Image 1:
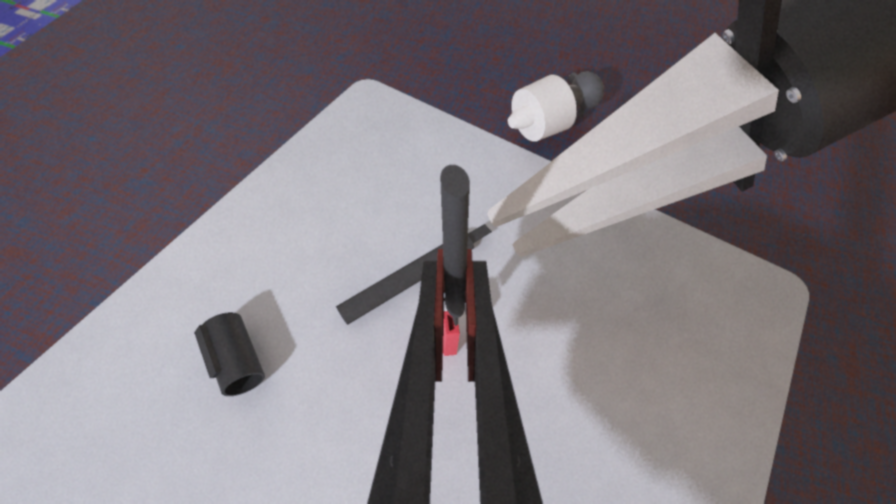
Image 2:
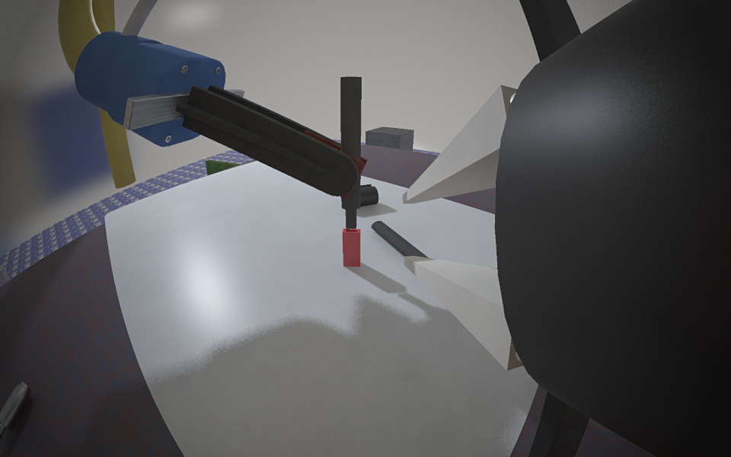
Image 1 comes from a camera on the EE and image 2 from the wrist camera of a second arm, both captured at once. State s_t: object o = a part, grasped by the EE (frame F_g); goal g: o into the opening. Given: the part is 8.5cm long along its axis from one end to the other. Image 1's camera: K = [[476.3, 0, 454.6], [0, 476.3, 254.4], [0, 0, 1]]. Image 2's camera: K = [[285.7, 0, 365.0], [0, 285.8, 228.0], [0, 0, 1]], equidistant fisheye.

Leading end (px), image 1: (455, 319)
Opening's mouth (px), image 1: (451, 322)
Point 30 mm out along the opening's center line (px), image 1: (454, 287)
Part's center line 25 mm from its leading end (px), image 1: (455, 290)
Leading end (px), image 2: (351, 228)
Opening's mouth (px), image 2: (351, 230)
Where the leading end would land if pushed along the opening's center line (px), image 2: (351, 231)
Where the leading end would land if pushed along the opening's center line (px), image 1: (454, 321)

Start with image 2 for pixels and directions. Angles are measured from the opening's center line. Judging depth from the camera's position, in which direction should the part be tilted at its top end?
Toward the camera's position

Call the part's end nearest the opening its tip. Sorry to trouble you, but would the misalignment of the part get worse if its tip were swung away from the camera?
No

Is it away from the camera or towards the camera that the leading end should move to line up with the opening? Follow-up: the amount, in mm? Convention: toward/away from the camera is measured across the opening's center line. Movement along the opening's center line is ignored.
1.4 mm away

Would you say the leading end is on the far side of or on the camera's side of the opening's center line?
Camera's side

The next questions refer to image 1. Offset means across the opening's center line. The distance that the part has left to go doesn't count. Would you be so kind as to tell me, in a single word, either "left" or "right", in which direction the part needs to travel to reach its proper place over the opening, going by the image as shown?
left

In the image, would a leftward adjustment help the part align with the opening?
Yes
